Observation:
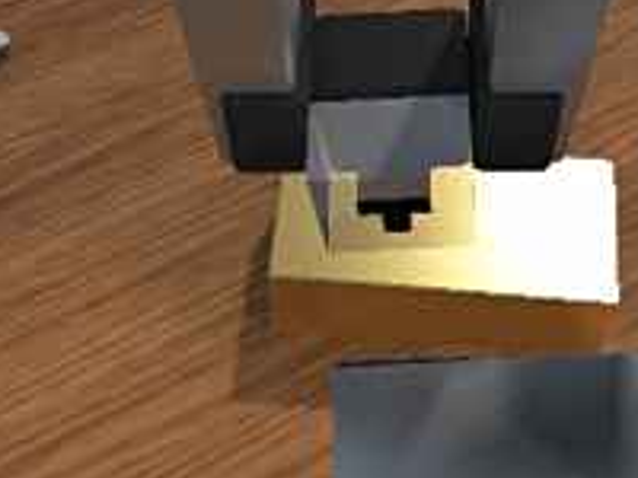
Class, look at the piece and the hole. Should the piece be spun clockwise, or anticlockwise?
clockwise
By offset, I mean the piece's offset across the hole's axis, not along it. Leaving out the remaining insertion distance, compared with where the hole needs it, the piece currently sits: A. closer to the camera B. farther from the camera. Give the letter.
B
